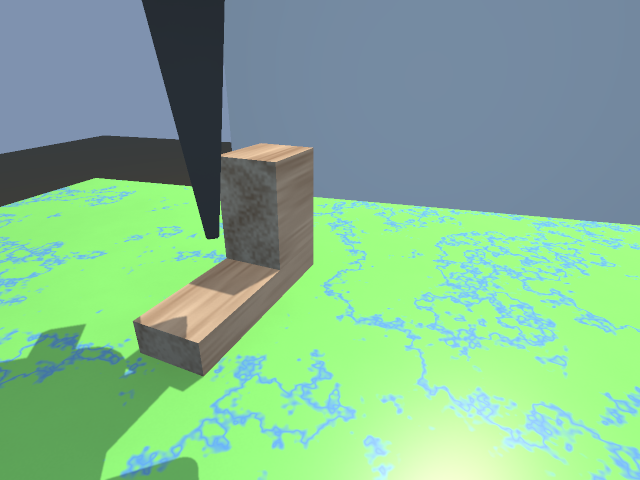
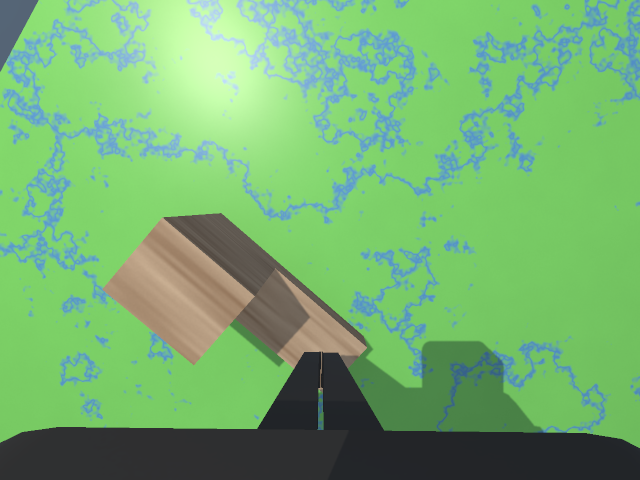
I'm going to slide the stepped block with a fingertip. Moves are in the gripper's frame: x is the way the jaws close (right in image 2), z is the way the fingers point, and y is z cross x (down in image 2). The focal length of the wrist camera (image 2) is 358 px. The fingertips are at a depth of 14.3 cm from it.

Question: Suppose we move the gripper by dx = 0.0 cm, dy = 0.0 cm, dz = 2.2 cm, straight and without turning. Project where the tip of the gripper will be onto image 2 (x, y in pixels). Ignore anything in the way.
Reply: (321, 336)

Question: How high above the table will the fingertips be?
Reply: 2.6 cm

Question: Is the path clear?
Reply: Yes.
